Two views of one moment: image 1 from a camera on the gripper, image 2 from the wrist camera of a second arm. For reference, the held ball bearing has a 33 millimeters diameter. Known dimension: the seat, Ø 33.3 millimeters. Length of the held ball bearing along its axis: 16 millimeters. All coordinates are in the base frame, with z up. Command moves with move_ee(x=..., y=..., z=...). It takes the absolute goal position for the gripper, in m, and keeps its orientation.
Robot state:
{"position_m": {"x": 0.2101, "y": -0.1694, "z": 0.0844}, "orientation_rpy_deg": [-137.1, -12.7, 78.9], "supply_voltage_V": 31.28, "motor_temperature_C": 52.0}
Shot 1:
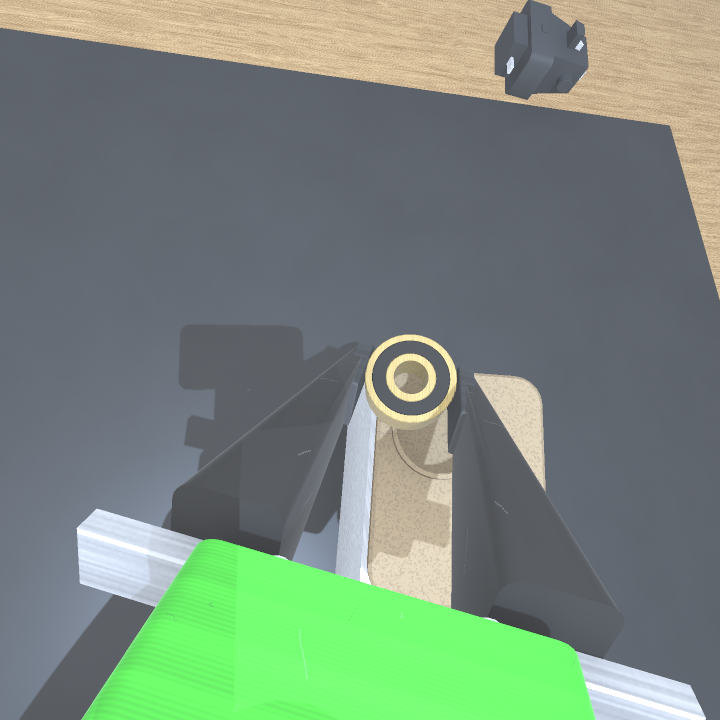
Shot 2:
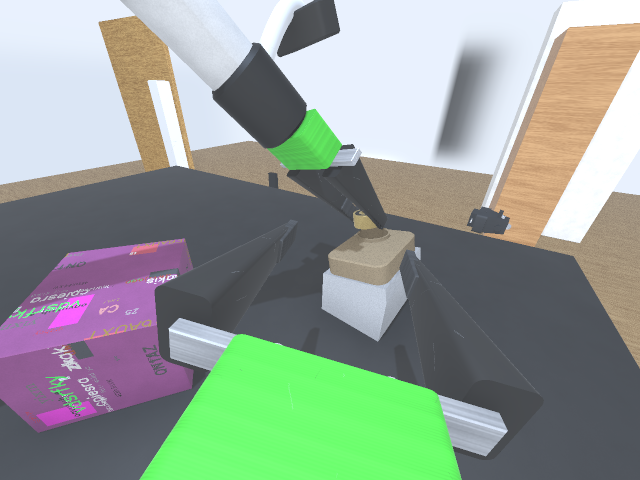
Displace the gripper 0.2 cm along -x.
move_ee(x=0.2081, y=-0.1694, z=0.0844)
